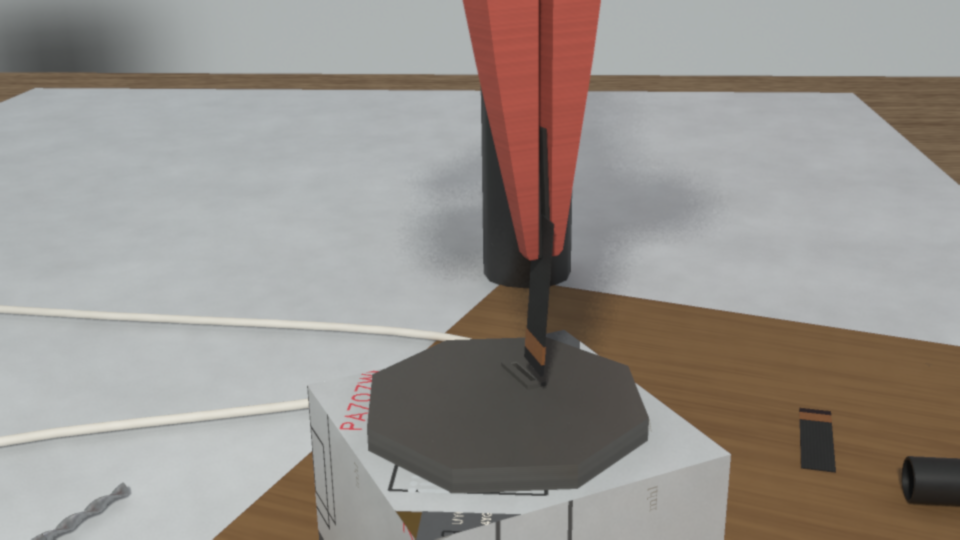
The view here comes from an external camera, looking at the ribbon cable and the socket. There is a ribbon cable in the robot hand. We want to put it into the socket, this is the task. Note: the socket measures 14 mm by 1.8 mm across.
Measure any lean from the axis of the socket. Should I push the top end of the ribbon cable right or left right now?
Left
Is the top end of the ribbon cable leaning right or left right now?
Right
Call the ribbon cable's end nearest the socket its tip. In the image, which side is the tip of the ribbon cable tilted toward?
Left
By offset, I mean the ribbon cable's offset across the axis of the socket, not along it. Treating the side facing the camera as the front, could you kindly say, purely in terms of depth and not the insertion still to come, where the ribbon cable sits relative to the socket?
In front of it
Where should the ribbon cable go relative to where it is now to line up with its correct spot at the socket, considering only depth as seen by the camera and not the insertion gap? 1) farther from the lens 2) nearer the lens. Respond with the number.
1
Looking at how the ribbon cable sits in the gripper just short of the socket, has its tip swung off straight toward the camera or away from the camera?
Its tip has swung 3° away from the camera.
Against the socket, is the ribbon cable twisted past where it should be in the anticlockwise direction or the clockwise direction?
clockwise
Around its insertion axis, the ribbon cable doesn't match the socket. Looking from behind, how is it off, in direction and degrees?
Clockwise by 5°
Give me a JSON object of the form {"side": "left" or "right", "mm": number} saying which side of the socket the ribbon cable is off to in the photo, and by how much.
{"side": "right", "mm": 3}
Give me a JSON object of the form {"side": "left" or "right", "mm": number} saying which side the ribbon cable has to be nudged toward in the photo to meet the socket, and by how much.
{"side": "left", "mm": 3}
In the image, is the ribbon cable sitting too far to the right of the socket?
Yes
